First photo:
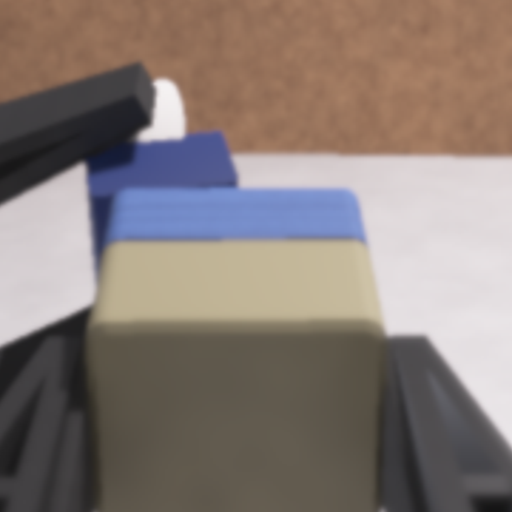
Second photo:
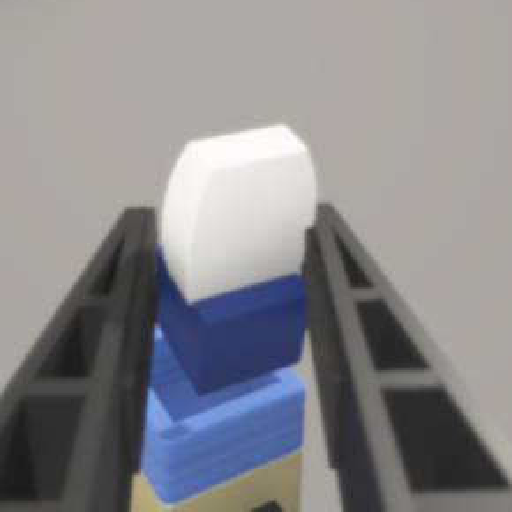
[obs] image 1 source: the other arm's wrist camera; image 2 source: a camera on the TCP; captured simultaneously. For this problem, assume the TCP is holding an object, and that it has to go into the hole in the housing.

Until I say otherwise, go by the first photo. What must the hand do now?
Swing the object's back end 9° right, pivoting on its tip. Shift the object 6 mm right. Then slide it straight in.

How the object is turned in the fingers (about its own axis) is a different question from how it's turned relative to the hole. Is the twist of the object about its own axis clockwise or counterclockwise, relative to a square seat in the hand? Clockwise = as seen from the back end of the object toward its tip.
counterclockwise
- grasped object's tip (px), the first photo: (168, 253)
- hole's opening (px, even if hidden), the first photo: (236, 295)
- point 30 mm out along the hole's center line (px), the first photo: (234, 164)
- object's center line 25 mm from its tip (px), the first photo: (145, 150)
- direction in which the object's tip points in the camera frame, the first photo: [0.14, 0.37, -0.92]
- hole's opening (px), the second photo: (200, 364)
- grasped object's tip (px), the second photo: (223, 341)
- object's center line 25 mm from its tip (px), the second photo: (244, 182)
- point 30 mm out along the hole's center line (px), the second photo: (199, 171)
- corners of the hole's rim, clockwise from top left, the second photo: (125, 349), (223, 316), (279, 380), (173, 422)
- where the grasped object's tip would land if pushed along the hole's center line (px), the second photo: (223, 393)
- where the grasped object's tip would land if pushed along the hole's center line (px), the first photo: (165, 295)

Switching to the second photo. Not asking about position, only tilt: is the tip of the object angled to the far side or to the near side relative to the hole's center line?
far side
